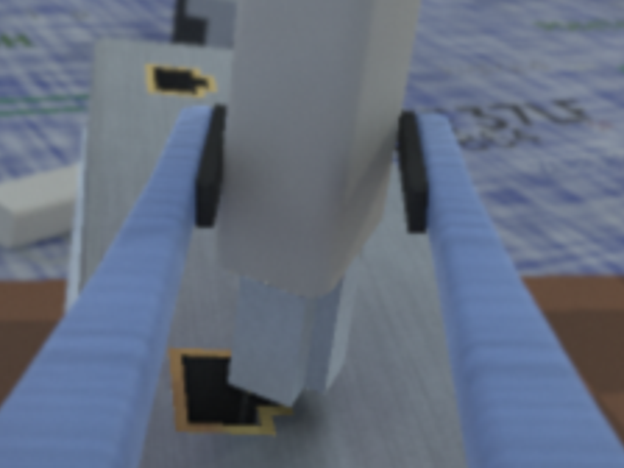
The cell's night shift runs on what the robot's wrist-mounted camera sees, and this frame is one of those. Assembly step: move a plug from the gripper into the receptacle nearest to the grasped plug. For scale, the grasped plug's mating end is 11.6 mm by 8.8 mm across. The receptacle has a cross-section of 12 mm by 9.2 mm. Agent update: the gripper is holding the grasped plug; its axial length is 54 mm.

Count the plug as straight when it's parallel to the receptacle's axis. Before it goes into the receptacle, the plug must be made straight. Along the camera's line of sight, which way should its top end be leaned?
Away from the camera

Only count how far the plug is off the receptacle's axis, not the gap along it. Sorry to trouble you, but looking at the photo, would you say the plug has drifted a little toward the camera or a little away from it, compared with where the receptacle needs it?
away

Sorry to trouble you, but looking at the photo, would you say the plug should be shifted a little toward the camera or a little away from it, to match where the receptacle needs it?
toward

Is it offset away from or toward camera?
Away

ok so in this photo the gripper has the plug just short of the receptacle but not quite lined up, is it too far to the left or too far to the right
too far to the right

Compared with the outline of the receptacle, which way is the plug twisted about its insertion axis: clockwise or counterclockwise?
It's twisted clockwise.

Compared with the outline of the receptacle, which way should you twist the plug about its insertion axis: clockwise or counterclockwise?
Twist it counterclockwise.
